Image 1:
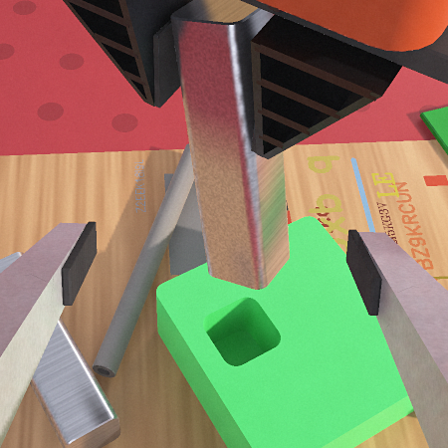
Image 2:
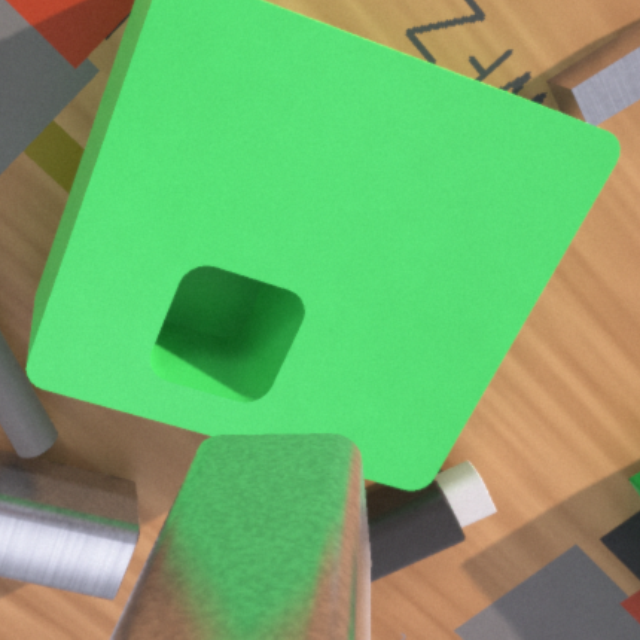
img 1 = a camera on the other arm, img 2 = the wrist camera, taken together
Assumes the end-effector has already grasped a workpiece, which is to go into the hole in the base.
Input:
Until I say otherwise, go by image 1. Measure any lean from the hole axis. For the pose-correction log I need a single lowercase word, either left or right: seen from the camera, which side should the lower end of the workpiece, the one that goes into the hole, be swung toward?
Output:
left
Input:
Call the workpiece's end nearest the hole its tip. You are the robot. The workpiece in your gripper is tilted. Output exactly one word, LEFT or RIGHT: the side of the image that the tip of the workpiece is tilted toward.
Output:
RIGHT
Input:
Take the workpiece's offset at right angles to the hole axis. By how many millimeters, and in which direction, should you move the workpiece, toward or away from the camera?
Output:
1.3 mm away from the camera
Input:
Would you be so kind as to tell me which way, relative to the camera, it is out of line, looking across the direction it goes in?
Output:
Toward the camera
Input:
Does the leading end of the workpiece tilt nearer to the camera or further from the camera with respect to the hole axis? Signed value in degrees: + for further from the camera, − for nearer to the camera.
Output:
-17
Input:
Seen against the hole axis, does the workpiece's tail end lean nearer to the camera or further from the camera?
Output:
further
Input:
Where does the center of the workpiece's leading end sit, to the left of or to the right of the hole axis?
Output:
left
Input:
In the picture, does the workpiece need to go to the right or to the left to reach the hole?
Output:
It needs to go to the right.
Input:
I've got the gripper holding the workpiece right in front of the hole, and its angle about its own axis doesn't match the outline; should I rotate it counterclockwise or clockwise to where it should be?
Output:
Rotate it 29° clockwise.
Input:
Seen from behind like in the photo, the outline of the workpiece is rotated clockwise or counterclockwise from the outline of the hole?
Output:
counterclockwise
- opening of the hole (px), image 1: [241, 330]
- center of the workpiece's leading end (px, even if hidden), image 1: [249, 264]
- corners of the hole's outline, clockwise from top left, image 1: [198, 319], [251, 293], [286, 341], [231, 370]
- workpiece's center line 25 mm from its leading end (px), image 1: [241, 194]
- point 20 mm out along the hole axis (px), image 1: [246, 301]
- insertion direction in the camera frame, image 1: [-0.04, 0.59, 0.81]
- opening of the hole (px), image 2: [226, 336]
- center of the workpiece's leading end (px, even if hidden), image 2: [282, 508]
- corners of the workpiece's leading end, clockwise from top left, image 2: [197, 437], [356, 434], [369, 580], [215, 575]
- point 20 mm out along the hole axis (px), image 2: [248, 397]
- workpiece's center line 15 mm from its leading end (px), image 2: [268, 577]
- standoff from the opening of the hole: 43.7 mm
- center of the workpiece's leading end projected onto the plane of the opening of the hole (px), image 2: [226, 344]
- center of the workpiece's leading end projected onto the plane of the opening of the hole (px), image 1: [238, 333]
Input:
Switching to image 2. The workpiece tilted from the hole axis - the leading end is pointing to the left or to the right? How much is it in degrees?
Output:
right, 15 deg
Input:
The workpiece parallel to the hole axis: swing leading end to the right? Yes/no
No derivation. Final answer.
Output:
no
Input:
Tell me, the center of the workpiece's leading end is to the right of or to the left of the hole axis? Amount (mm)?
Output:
left, 0.6 mm
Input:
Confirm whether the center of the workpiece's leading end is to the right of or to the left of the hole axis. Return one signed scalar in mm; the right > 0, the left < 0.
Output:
-0.6
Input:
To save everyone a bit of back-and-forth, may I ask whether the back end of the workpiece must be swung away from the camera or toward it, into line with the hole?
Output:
Away
